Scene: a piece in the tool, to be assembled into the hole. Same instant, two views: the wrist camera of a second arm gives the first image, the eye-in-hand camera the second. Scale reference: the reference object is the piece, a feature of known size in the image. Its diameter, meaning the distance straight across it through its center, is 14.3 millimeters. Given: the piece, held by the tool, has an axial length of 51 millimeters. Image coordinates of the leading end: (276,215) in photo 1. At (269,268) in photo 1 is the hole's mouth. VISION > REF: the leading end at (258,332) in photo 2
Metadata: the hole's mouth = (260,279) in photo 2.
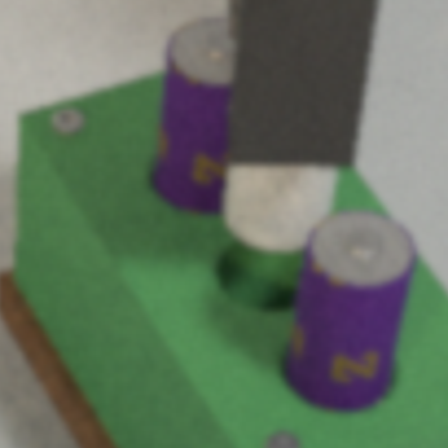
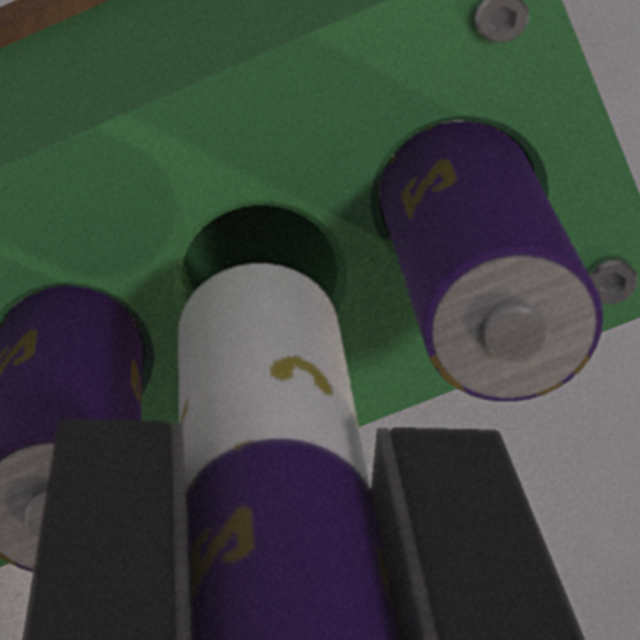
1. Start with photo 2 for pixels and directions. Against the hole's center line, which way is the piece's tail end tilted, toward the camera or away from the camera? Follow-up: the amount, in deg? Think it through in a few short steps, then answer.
If it were straight, the piece would be seen about 32° from end-on
It's seen about 32° from end-on
Its tail end leans 32 - 32 = 0°
=> 0°

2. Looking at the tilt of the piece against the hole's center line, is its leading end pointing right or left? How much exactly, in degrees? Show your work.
Leading end at (258,332)
30 mm back along its center line: (281,559)
If it were straight, that would be at (286,557)
The difference has a component of 4.9 px left
At about 14.07 px/mm, that's 4.9 / 14.07 = 0.3 mm
Its tail end leans asin(0.3 / 30) = 1° that way, so its leading end points right
=> right, 1°

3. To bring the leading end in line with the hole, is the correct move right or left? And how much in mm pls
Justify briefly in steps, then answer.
Leading end at (258,332), hole at (260,279)
Gap along the axis ≈ 9.5 mm
Pushed straight in, it lands at (251,278)
Its miss has a component of 8.5 px left
Scale that way ≈ 10.52 px/mm
Offset = 8.5 / 10.52 = 0.8 mm
=> right, 0.8 mm
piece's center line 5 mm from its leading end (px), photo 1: (280,188)
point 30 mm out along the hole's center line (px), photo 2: (286,475)
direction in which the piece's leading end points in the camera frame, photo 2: [0.01, -0.35, 0.94]
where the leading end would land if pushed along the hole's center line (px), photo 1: (269,264)
